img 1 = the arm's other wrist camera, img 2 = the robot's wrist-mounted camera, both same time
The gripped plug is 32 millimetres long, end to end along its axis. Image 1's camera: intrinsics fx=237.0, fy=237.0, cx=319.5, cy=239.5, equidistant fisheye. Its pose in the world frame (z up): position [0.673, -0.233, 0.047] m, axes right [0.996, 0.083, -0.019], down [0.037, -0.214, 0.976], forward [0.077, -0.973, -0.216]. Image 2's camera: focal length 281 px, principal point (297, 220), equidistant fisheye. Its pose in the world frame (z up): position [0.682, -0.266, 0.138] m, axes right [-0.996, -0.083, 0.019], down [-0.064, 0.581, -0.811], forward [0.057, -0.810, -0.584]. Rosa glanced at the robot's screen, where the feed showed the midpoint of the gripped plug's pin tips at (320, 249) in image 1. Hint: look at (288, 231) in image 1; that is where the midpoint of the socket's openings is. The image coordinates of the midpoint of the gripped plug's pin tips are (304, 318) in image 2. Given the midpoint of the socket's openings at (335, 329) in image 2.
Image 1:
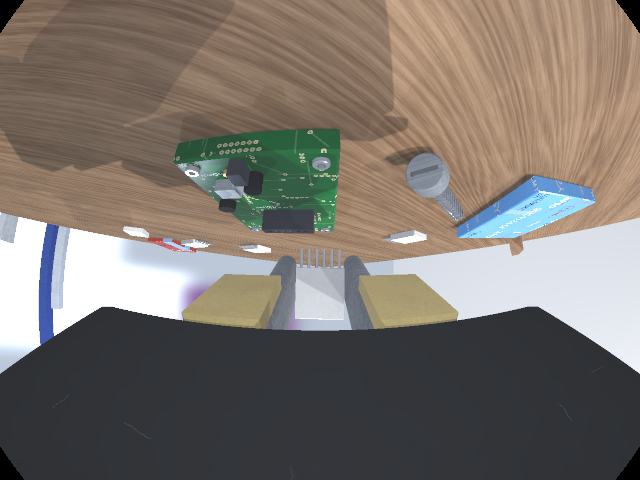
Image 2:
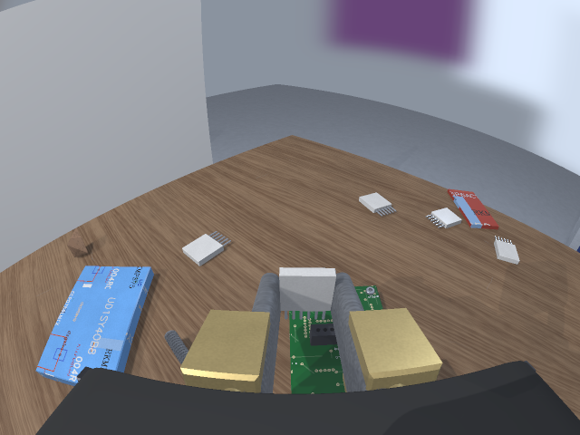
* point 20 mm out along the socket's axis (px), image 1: (286, 273)
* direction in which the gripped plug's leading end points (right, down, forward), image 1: [0.02, -0.98, 0.22]
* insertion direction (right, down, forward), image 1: [0.02, -0.98, 0.22]
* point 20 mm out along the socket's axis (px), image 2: (341, 305)
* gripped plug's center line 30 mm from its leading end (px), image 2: (307, 275)
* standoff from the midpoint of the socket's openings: 8.1 mm
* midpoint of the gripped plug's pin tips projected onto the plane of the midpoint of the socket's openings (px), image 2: (304, 327)
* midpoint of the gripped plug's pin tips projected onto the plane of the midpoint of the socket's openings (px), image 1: (321, 232)
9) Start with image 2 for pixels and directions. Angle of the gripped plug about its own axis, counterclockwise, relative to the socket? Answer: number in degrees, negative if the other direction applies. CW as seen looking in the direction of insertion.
-2
